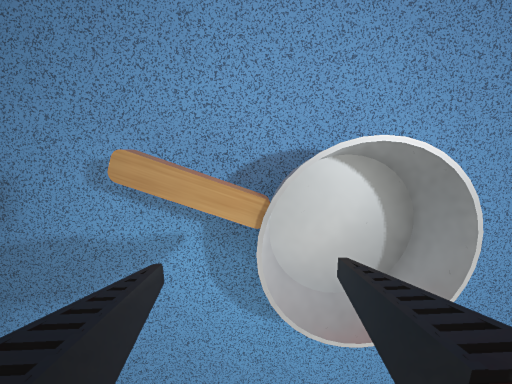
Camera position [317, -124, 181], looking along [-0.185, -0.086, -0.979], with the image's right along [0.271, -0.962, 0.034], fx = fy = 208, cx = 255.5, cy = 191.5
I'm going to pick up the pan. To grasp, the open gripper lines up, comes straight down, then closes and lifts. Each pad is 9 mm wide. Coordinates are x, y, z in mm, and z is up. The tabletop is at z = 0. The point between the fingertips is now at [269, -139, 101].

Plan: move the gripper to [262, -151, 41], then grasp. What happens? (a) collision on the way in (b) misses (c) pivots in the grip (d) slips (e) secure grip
c

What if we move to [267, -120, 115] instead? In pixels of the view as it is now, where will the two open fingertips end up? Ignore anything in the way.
[90, 289] and [302, 282]

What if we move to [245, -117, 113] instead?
[80, 334] and [275, 326]

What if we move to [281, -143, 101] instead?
[179, 249] and [356, 243]

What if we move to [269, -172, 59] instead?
[242, 246] and [358, 242]
